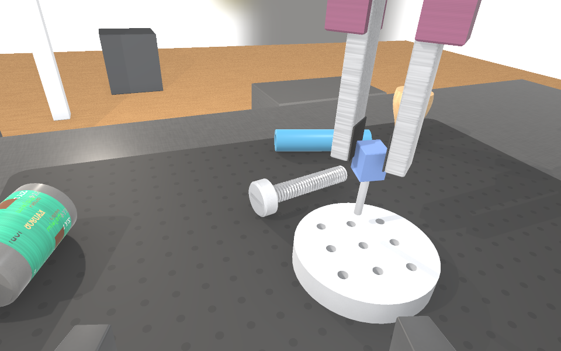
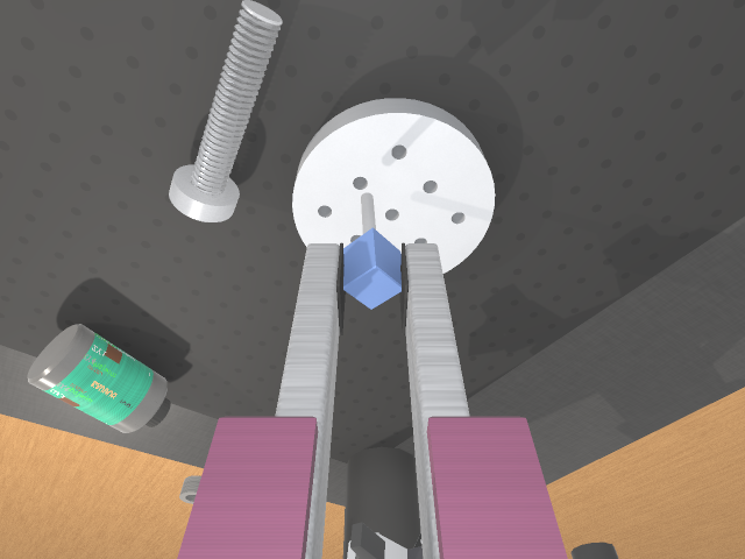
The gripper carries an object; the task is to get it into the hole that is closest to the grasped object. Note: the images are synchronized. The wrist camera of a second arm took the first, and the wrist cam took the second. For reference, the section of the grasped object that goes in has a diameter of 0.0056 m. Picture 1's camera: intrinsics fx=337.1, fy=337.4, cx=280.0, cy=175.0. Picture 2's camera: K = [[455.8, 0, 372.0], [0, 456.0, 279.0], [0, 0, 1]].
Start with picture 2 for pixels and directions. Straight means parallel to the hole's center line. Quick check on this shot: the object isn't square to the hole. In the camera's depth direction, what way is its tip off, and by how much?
Toward the camera, 5°
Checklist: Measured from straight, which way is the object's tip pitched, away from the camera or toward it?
The tip is pitched 5° toward the camera.
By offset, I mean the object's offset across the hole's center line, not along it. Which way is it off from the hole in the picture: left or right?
Right
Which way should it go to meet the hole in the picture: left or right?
Left
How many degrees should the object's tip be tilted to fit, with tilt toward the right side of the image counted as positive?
2°
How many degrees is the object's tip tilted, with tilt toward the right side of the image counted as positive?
-2°
